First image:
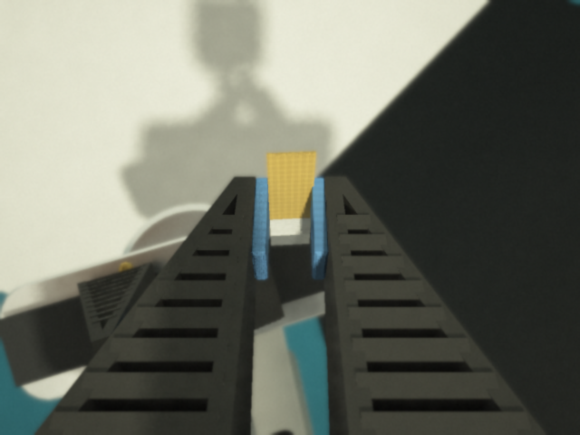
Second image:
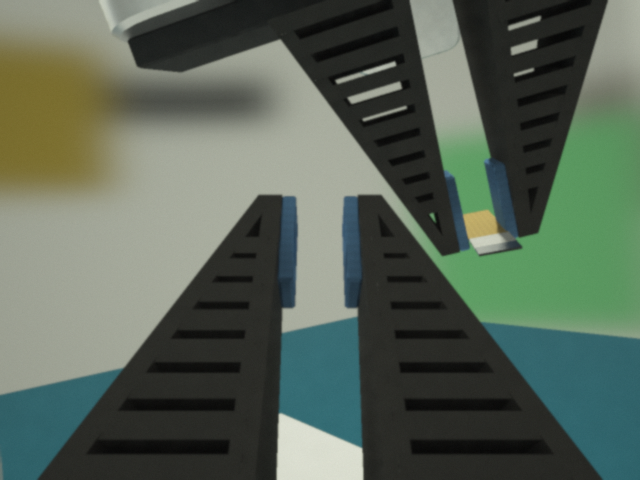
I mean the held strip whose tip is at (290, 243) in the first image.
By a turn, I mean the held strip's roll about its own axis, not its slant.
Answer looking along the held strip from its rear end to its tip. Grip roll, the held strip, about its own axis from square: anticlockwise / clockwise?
anticlockwise
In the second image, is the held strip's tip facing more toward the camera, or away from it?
toward
